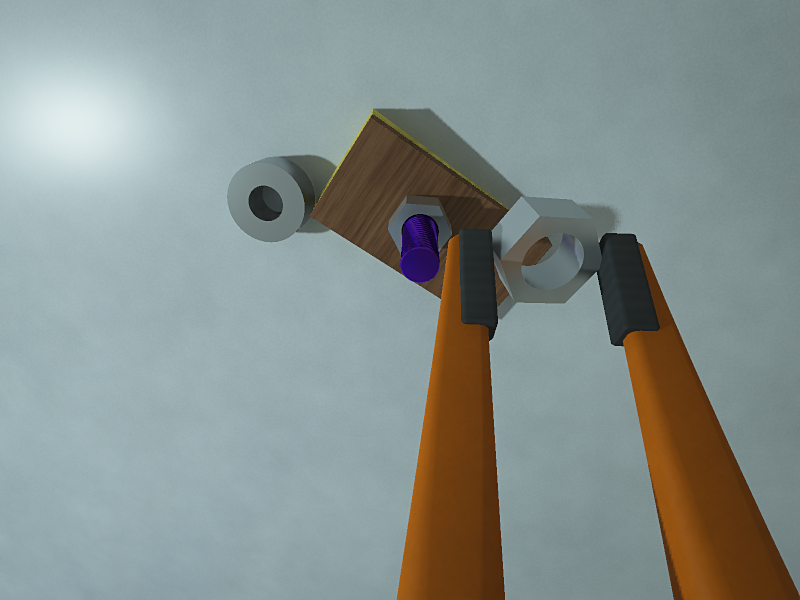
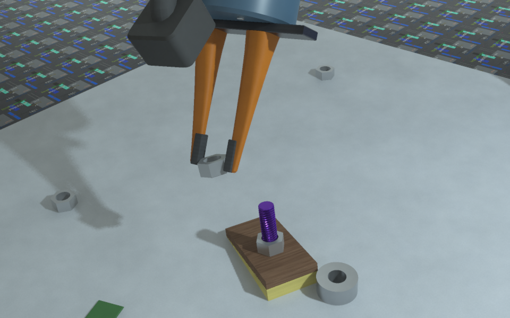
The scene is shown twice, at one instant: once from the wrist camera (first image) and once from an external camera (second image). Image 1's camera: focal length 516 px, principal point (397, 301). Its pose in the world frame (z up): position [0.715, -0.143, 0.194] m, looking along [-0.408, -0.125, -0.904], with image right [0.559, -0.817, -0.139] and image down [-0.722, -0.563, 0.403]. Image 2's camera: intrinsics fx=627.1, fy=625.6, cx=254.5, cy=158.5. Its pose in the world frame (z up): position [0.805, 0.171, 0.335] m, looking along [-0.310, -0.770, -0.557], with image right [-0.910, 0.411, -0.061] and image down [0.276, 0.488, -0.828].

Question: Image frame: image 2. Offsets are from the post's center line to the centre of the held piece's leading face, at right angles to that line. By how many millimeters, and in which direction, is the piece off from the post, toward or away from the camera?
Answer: 2.6 mm toward the camera
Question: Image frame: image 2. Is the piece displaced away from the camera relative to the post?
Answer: No
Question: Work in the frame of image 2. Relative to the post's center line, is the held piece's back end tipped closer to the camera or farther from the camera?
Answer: farther
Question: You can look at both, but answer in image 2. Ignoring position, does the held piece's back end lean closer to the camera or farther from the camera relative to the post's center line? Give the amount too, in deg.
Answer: 11 degrees farther
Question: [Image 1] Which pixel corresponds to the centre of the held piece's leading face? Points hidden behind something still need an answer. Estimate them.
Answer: (534, 239)
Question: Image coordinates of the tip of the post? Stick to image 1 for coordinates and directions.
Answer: (419, 265)
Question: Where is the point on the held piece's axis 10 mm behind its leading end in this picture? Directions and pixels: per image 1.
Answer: (552, 262)
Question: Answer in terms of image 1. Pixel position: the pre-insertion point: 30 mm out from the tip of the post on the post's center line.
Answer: (419, 316)
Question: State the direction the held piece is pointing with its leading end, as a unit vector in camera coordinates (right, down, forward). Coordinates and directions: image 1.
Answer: [-0.15, -0.54, 0.83]
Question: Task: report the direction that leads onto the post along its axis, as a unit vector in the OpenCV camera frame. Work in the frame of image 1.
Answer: [0.04, -0.47, 0.88]
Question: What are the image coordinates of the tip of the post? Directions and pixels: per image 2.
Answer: (265, 205)
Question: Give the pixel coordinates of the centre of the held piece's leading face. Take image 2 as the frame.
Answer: (215, 172)
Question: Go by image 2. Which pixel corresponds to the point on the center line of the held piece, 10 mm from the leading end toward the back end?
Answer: (212, 159)
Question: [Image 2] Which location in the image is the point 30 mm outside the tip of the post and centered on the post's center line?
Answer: (261, 169)
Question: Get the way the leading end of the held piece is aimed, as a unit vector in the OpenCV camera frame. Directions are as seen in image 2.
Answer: [0.22, 0.93, 0.29]
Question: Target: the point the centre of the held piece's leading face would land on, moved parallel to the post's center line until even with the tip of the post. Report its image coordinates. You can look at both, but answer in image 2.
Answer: (222, 213)
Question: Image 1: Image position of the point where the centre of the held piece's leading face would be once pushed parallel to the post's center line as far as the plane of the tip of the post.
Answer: (509, 194)
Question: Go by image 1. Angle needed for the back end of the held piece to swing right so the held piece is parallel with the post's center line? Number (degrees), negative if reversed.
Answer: -9
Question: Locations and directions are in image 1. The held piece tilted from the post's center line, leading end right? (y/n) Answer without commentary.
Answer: no
